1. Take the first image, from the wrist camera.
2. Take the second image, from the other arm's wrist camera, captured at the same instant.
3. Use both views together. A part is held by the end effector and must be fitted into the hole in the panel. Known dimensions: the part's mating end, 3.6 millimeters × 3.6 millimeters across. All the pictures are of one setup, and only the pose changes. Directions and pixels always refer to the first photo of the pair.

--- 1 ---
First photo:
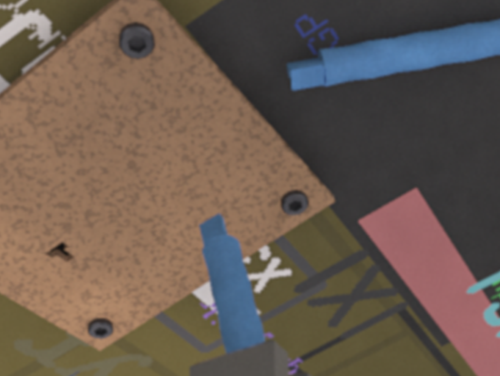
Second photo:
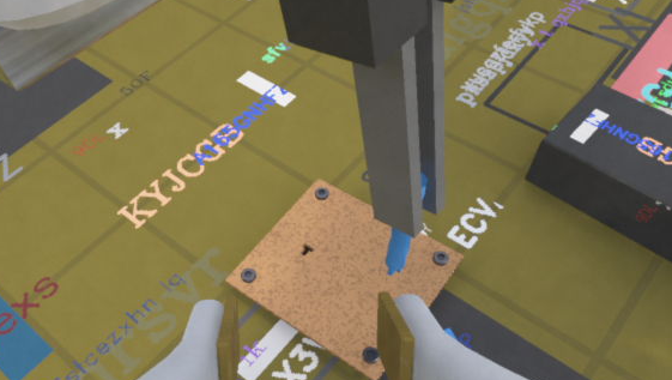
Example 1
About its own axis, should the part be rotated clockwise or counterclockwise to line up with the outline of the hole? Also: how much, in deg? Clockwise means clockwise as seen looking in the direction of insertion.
counterclockwise, 5 degrees
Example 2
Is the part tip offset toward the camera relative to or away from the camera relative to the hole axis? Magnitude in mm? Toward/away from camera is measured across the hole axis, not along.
toward, 19.6 mm
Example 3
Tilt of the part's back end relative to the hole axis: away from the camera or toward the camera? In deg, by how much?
toward, 2 degrees
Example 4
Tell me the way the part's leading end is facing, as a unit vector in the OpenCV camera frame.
[-0.23, -0.74, 0.63]

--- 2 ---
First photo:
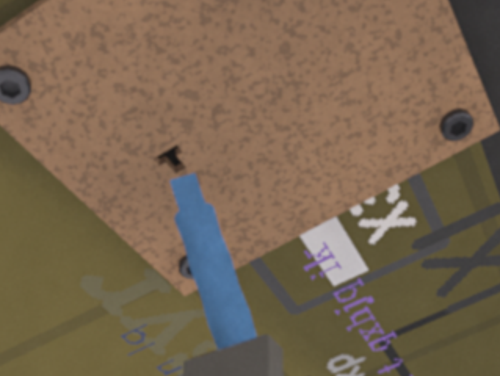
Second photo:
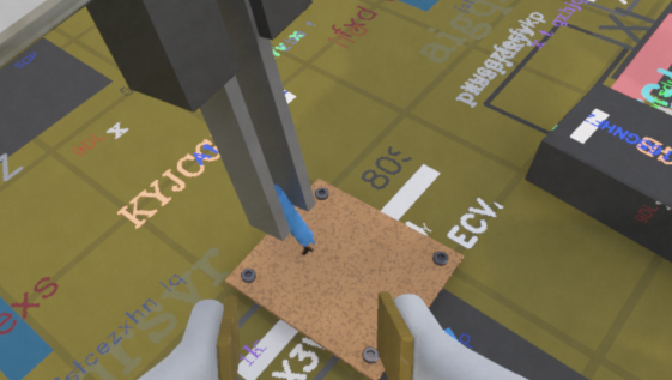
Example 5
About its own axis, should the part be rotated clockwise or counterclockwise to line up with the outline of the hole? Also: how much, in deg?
counterclockwise, 23 degrees
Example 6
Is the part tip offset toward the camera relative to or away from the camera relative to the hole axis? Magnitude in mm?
toward, 0.7 mm
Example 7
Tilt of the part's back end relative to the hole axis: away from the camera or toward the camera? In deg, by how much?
away, 17 degrees
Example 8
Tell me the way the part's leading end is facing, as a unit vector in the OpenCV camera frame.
[-0.32, -0.88, 0.36]

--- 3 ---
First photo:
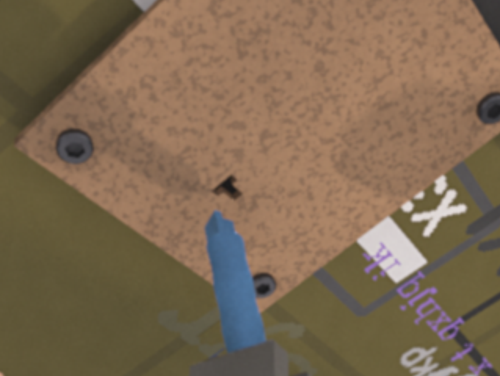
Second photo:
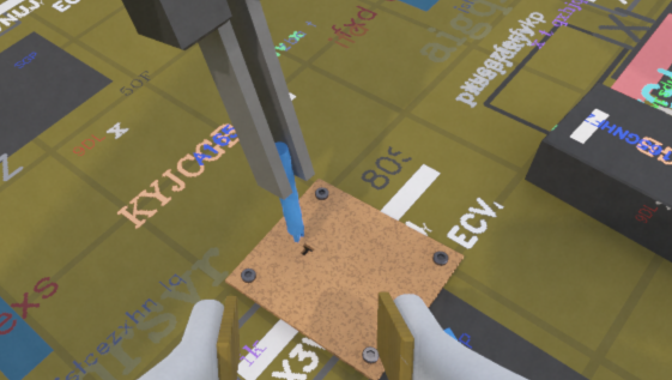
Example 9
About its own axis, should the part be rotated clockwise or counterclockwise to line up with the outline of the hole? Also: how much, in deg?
clockwise, 23 degrees
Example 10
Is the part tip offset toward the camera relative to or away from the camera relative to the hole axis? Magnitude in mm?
away, 1.4 mm
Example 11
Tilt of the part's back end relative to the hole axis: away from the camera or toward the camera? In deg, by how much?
away, 3 degrees
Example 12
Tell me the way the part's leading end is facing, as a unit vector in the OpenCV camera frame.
[-0.20, -0.76, 0.62]
